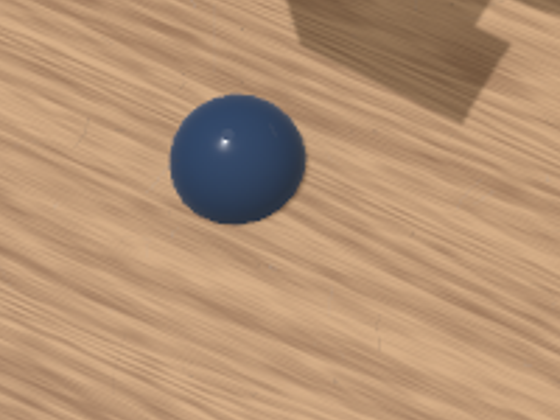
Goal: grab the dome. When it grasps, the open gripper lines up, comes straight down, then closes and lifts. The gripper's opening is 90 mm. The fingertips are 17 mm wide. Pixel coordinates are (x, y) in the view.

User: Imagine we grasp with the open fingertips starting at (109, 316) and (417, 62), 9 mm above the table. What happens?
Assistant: It slips out of the fingers as they lift.
